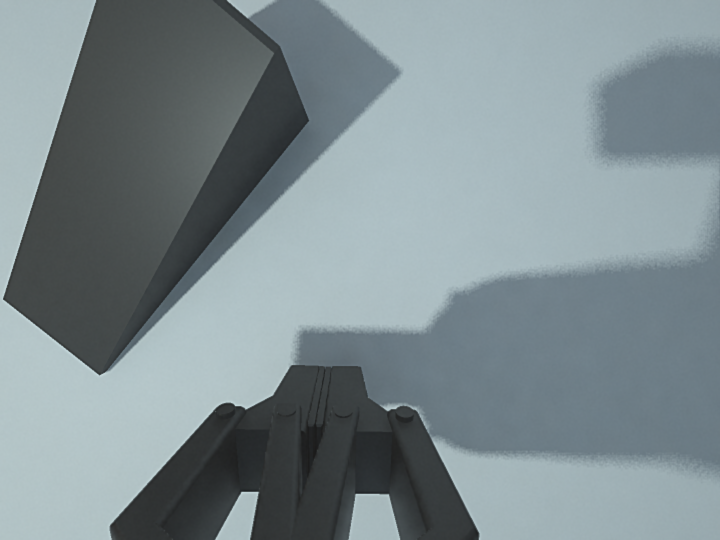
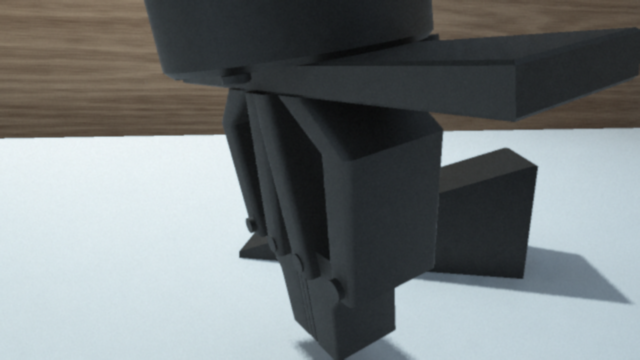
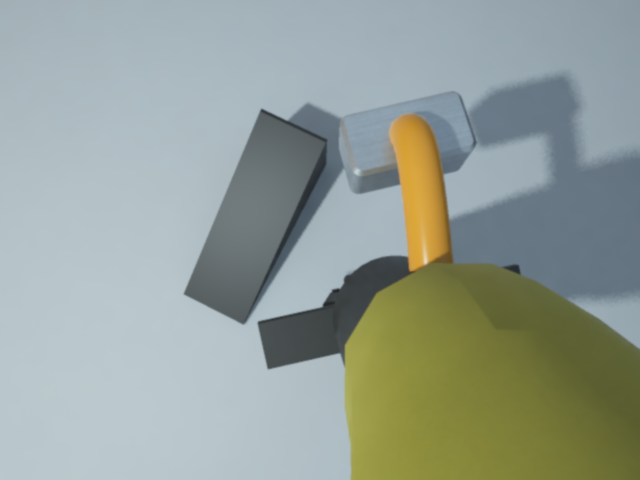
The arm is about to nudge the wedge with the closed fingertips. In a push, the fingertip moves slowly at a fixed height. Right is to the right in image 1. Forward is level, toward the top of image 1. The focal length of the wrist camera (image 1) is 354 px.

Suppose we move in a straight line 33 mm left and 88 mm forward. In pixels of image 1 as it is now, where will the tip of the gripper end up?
[217, 116]

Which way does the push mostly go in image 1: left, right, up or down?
up

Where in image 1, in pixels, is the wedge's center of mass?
[163, 162]

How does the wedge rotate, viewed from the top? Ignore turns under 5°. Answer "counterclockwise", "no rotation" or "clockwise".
counterclockwise

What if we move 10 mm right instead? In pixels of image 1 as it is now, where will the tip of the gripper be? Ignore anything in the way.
[357, 391]

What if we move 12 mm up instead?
[322, 407]

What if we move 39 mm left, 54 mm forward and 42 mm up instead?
[107, 209]

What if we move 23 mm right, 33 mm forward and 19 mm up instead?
[402, 297]

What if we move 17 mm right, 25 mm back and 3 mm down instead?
[375, 459]
